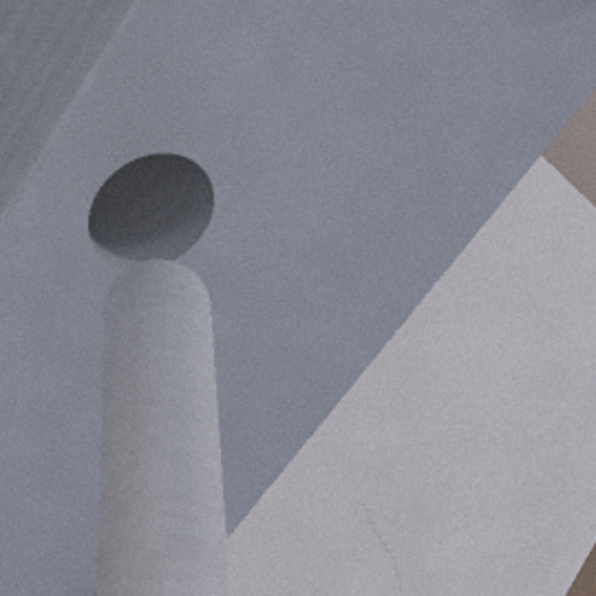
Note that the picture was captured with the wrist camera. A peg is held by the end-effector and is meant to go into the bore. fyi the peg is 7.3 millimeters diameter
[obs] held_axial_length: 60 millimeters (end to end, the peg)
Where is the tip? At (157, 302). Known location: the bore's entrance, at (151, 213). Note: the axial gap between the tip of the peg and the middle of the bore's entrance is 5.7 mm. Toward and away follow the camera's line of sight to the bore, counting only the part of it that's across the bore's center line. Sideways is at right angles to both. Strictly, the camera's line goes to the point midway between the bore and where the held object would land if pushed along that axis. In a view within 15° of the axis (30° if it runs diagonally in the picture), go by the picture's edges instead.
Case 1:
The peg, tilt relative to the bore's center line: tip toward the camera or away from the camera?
away
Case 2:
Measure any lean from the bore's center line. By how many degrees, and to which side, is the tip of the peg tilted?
13° to the right
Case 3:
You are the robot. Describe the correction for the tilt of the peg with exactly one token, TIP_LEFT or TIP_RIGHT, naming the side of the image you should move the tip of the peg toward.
TIP_LEFT
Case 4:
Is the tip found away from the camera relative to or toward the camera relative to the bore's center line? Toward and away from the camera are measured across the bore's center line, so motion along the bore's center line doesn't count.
away
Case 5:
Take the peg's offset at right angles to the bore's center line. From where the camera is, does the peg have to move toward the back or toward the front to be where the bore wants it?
front
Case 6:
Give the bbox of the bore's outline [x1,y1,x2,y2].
[88, 153, 214, 270]
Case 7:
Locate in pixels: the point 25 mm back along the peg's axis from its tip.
(161, 520)
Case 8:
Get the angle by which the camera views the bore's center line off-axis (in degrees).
38°
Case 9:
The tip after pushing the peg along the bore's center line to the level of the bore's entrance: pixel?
(132, 254)
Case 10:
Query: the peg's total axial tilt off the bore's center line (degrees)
19°
